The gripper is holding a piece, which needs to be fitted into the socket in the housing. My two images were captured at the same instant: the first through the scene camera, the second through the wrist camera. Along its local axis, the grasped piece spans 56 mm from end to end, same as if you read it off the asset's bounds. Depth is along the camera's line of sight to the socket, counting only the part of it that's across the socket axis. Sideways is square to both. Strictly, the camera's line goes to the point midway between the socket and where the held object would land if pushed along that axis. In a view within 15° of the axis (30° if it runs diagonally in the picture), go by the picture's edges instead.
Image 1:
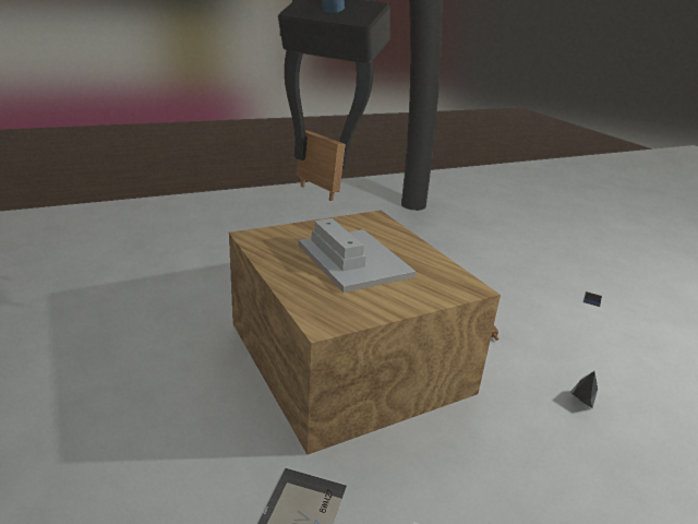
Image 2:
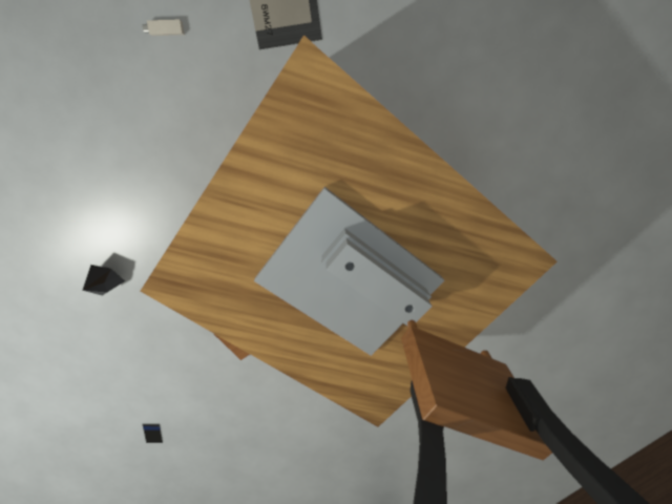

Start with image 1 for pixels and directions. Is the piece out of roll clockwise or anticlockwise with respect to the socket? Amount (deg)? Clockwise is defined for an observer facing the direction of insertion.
anticlockwise, 12.0 degrees
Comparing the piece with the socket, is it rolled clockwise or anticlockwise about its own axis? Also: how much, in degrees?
anticlockwise, 12.0 degrees
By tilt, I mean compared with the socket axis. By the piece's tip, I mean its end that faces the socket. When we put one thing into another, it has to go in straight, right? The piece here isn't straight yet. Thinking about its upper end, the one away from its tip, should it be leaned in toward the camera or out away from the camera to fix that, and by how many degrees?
In toward the camera, 4.0 degrees.
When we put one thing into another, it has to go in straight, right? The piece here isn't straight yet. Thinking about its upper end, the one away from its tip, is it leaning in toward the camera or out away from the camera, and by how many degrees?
Out away from the camera, 4.0 degrees.
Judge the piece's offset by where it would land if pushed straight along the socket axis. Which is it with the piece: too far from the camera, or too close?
Too far from the camera, 28 mm.
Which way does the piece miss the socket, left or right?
left
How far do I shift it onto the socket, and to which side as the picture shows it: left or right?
23 mm to the right
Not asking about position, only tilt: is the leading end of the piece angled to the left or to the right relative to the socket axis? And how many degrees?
left, 3.5 degrees
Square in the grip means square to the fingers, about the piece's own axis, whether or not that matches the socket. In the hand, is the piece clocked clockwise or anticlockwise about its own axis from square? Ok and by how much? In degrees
clockwise, 26.1 degrees
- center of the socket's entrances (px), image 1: (338, 232)
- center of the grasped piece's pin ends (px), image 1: (316, 193)
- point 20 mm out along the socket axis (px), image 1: (339, 213)
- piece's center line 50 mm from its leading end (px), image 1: (321, 143)
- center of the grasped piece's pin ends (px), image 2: (448, 337)
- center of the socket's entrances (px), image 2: (380, 288)
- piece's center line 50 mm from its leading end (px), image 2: (486, 421)
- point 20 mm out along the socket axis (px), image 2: (386, 305)
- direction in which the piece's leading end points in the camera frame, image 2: [-0.01, -0.45, 0.90]
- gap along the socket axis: 29 mm
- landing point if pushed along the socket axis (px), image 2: (432, 309)
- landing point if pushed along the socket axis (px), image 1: (315, 219)
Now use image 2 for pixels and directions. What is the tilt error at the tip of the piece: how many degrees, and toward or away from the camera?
3.9° toward the camera
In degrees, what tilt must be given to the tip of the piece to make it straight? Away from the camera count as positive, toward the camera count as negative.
+3.9°
